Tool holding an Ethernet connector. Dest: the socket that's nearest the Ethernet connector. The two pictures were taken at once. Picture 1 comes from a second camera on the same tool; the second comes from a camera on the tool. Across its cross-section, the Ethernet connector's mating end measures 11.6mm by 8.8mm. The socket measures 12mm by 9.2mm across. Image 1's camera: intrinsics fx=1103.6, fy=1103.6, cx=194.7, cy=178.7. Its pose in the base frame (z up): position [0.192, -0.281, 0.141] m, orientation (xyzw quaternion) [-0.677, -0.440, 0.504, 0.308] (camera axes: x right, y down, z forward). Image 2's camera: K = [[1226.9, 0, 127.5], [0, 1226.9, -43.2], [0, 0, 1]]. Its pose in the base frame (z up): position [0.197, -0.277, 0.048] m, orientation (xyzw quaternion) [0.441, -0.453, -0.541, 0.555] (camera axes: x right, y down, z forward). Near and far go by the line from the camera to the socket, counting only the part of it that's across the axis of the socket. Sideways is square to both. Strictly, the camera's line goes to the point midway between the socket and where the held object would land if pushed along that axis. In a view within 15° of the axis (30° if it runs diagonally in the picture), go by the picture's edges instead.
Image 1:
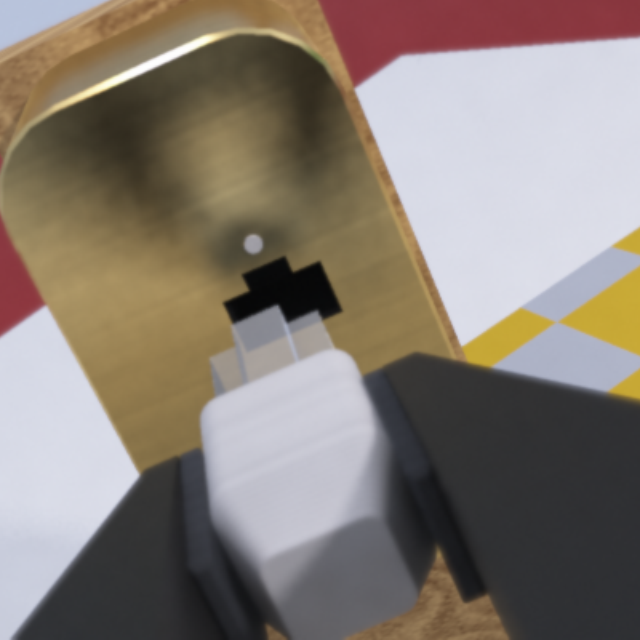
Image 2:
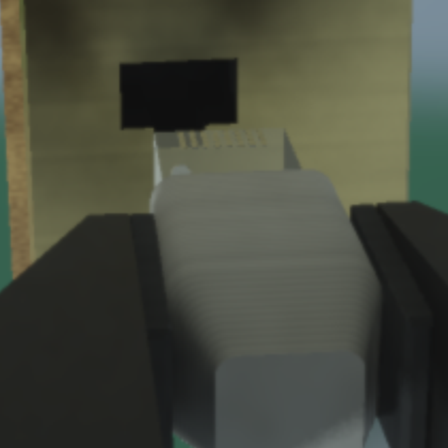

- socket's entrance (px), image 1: (282, 307)
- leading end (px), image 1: (276, 361)
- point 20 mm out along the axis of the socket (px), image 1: (307, 396)
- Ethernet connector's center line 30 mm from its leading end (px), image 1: (324, 530)
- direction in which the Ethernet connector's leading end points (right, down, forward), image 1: [-0.05, -0.25, 0.97]
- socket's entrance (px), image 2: (179, 93)
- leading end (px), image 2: (218, 163)
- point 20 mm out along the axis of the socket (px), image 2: (206, 166)
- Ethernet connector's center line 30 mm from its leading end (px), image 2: (272, 352)
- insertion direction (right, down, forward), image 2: [-0.07, -0.20, 0.98]
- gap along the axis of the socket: 14.7 mm
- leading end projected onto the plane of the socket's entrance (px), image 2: (197, 110)
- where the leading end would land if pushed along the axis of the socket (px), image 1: (261, 299)
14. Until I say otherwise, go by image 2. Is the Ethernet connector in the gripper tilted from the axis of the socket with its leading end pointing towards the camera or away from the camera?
towards
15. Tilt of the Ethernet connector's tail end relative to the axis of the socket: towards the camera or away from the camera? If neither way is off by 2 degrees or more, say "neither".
away
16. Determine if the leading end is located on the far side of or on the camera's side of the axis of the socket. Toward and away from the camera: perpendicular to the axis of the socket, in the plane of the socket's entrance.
far side
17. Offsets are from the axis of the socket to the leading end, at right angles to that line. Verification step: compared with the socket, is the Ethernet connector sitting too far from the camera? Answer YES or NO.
YES
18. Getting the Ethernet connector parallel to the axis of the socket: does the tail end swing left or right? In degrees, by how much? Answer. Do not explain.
right, 3 degrees
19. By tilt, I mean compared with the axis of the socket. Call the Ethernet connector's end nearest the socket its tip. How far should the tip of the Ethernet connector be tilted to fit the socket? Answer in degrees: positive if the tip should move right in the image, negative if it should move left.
-3°
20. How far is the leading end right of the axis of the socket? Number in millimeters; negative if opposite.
1.1
